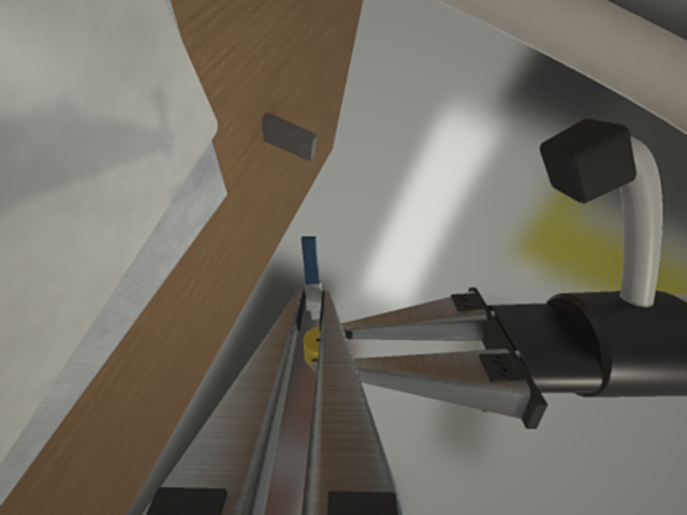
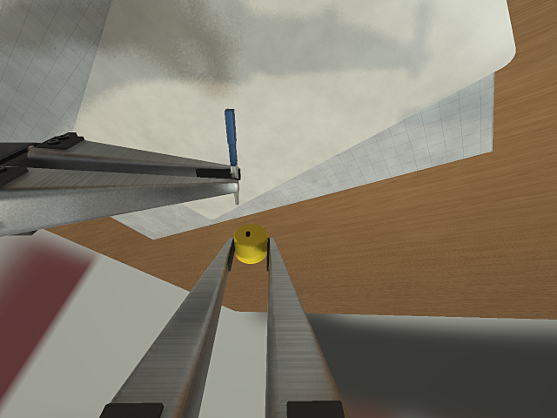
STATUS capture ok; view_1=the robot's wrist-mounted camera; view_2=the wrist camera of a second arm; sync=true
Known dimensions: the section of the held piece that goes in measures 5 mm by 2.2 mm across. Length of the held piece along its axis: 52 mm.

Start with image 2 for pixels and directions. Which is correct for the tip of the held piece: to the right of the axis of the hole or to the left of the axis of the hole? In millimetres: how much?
left, 5.1 mm
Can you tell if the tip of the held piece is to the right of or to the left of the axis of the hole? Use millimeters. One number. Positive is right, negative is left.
-5.1
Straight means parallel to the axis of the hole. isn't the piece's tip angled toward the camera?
yes
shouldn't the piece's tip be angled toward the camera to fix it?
no
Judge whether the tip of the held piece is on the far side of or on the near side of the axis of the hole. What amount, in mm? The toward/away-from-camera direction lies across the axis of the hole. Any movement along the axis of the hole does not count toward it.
far side, 2.4 mm
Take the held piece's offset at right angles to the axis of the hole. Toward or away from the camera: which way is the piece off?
Away from the camera
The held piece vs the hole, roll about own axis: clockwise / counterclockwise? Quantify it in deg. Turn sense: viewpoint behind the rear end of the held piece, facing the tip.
Unclear from this view: somewhere between 26.0° clockwise and 6.0° counterclockwise. A closer look or another angle would help.
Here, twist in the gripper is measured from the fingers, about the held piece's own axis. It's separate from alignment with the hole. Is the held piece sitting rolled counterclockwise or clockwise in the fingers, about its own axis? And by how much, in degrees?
Hard to tell from this view: probably between 3.0° clockwise and 29.0° counterclockwise. A closer look or another angle would help.
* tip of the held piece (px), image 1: [315, 318]
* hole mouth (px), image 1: [320, 340]
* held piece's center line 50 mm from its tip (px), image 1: [308, 241]
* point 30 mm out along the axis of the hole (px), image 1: [319, 303]
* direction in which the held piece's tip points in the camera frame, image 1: [0.02, 0.86, 0.50]
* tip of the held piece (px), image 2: [237, 202]
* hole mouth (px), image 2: [248, 233]
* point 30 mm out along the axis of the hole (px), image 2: [245, 194]
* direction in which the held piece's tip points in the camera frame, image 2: [-0.02, 0.84, 0.54]
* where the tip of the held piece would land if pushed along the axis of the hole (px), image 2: [239, 232]
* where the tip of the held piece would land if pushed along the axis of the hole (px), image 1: [316, 346]
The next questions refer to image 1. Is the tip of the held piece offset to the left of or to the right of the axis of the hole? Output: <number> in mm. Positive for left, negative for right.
2.3
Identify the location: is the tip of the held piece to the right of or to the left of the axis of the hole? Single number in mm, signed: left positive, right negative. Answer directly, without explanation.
2.3
